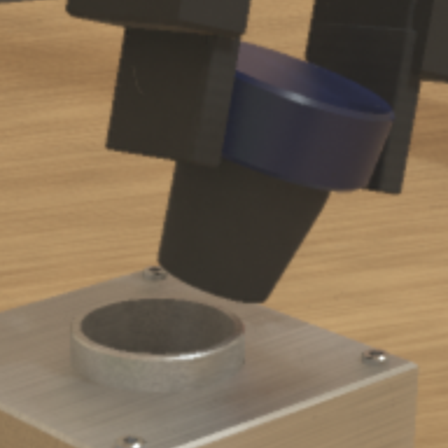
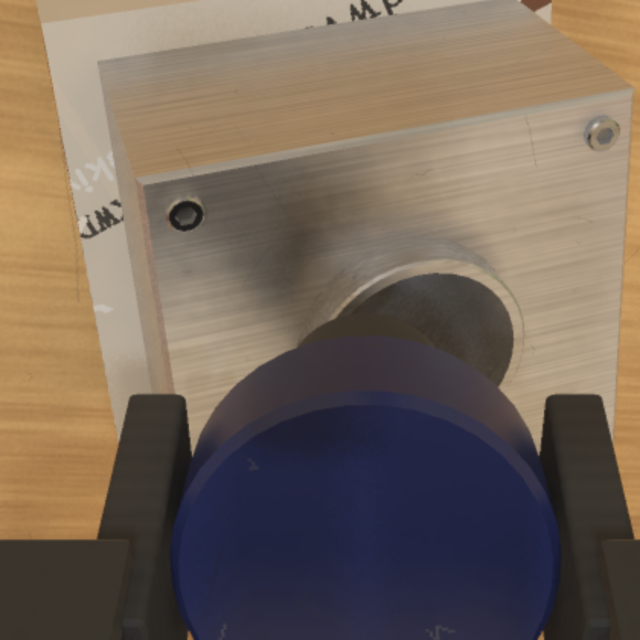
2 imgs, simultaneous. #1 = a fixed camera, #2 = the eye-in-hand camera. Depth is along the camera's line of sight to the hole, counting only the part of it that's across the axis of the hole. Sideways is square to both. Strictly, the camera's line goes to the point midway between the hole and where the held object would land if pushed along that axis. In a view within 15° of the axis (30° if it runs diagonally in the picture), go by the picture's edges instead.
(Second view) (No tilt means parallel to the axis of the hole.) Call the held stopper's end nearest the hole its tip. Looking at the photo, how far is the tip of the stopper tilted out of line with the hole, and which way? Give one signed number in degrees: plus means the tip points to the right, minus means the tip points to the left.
12°
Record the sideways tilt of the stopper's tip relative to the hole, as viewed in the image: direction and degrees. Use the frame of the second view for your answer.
Right, 12°
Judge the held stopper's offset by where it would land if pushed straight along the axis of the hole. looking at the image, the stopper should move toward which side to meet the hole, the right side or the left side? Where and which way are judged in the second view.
the right side
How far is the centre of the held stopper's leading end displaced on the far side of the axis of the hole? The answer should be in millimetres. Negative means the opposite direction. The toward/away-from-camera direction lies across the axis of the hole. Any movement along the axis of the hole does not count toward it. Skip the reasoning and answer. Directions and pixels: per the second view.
-7.0
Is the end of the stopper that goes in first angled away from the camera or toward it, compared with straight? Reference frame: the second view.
away
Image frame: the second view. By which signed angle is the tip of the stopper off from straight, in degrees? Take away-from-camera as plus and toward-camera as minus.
+16°
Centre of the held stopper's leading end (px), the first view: (212, 278)
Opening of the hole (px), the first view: (157, 325)
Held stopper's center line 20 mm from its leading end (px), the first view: (251, 177)
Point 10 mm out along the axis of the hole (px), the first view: (157, 274)
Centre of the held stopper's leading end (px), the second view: (365, 389)
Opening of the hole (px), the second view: (420, 361)
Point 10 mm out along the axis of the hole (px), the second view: (445, 402)
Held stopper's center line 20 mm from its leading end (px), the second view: (365, 468)
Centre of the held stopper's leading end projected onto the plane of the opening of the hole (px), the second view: (348, 356)
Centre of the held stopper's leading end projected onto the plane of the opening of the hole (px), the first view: (211, 317)
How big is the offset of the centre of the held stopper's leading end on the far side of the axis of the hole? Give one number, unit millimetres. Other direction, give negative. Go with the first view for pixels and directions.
4.4
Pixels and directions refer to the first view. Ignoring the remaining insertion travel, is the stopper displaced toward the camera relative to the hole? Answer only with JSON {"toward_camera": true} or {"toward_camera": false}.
{"toward_camera": false}
